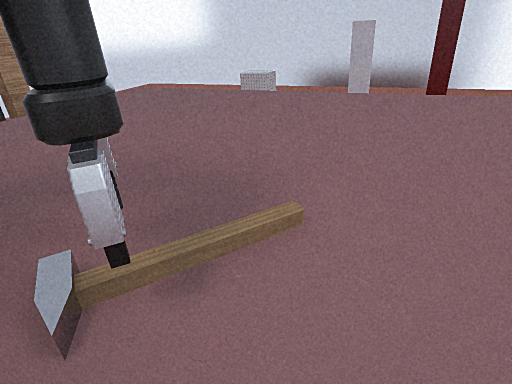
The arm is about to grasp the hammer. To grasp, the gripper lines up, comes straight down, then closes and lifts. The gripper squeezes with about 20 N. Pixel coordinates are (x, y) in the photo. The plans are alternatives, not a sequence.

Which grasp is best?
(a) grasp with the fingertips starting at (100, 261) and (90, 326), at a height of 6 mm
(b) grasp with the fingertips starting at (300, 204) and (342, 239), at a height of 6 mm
(a)

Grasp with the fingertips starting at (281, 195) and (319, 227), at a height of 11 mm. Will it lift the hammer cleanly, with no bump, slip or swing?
No

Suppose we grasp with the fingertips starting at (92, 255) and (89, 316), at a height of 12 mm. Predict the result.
It's held firmly, and lifts cleanly.

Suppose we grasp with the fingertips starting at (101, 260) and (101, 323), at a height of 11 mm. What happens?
It's held firmly, and lifts cleanly.

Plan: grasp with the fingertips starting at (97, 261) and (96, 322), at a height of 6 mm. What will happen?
It's held firmly, and lifts cleanly.

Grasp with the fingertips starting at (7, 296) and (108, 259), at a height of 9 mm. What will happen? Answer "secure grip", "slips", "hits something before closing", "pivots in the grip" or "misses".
secure grip

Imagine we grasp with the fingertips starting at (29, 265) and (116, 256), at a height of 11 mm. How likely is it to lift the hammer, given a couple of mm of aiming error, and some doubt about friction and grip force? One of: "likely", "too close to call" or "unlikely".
unlikely

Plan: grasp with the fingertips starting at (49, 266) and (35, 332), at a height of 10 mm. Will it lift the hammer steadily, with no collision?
No.

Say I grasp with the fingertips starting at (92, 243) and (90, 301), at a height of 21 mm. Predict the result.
The fingers miss it, and close on air.

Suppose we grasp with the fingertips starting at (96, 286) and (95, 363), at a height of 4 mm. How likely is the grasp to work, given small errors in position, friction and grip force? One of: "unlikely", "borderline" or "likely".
unlikely
